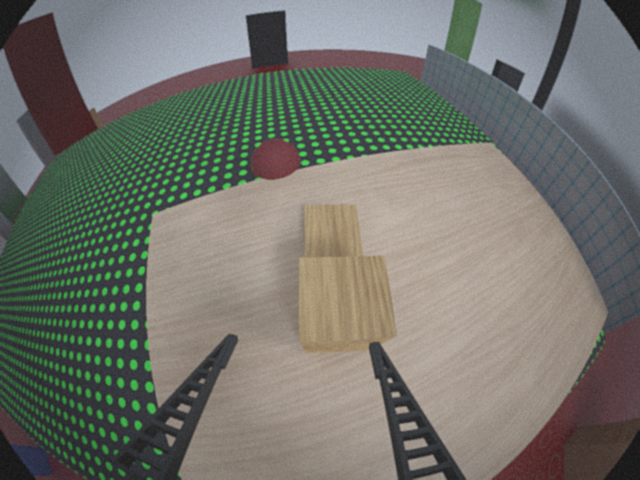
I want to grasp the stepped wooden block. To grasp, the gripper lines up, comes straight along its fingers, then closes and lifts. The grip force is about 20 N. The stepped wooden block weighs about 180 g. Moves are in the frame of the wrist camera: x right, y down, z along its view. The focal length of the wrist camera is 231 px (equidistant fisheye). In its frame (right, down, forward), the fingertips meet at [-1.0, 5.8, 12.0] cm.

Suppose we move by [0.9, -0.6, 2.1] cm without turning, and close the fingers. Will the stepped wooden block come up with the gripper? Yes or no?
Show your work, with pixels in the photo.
Open fingertips: [261, 317] and [376, 321]
Their height above the table: 5.7 cm
Way in: a finger hits the stepped wooden block at [387, 337].
Answer: No

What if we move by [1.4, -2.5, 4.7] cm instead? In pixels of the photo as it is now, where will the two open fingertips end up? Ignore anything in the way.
[274, 282] and [375, 285]

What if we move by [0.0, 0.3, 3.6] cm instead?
[254, 322] and [358, 327]

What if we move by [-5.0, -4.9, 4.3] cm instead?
[195, 249] and [287, 253]
